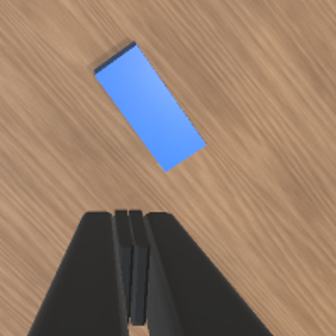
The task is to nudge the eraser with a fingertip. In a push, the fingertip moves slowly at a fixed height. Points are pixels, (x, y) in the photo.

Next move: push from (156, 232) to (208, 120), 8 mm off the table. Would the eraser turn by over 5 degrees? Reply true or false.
true
